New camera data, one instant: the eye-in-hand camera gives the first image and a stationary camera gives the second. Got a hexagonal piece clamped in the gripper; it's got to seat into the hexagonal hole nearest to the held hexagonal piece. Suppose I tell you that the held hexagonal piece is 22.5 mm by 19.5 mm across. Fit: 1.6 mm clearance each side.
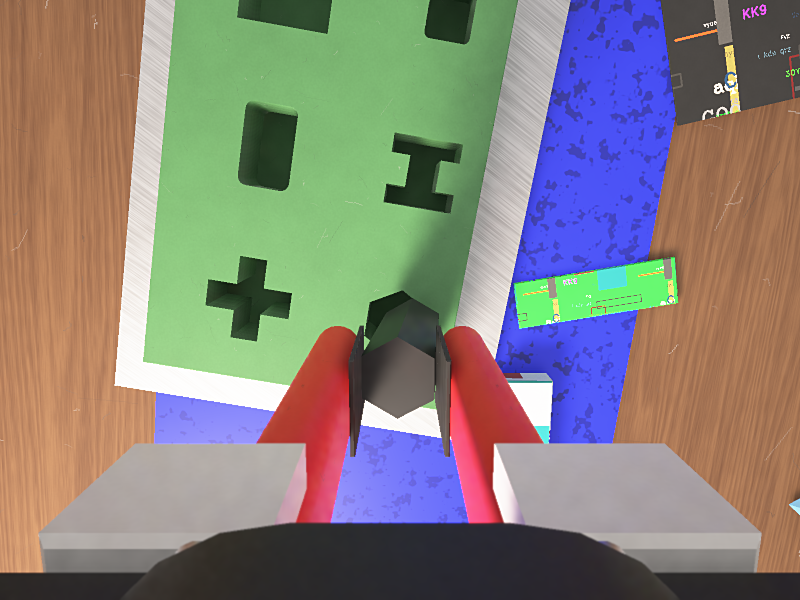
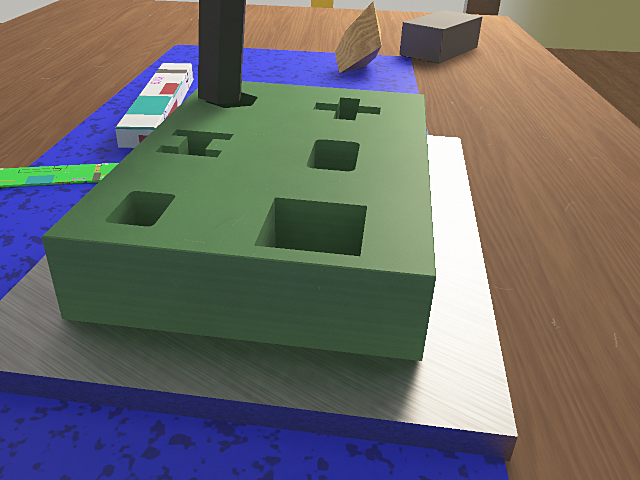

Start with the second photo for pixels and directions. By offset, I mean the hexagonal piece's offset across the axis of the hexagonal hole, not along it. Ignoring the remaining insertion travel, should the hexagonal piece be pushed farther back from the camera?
No.
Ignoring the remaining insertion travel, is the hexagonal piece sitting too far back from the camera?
Yes.
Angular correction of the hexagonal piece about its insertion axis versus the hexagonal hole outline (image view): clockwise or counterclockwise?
clockwise
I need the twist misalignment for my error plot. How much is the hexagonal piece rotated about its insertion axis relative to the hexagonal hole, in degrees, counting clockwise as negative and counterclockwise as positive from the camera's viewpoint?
10°
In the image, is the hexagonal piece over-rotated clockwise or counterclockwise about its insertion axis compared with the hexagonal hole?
counterclockwise
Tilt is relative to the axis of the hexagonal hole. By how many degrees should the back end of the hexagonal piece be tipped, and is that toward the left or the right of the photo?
5°, toward the left.
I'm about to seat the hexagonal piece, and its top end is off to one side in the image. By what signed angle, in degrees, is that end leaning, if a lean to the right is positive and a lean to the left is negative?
5°
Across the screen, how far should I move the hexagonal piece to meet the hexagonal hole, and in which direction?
5.7 mm to the right
